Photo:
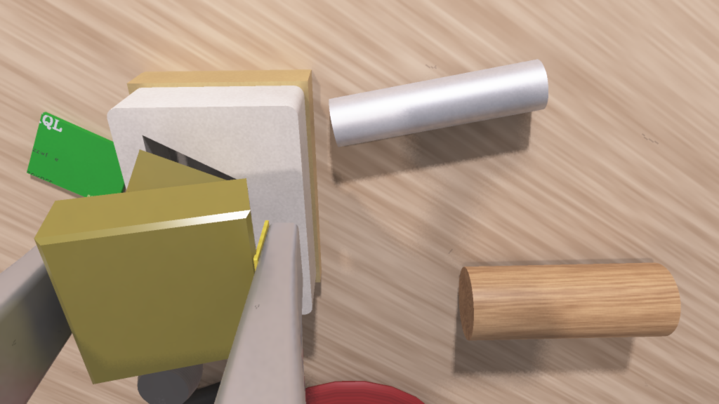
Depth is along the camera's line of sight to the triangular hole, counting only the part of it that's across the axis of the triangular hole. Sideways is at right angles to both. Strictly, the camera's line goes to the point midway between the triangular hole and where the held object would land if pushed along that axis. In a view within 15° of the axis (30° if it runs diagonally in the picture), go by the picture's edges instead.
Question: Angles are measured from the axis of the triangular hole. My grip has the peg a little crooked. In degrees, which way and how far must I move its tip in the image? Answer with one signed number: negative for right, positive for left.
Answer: -11.2°
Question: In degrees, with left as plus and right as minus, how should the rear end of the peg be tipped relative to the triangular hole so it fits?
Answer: +11.2°
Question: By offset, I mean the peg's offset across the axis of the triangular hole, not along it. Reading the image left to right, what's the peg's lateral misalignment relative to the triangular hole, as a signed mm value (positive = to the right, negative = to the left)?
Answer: +1.2 mm
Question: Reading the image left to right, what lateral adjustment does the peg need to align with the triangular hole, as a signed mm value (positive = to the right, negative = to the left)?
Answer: -1.2 mm
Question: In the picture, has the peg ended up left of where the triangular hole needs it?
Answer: No
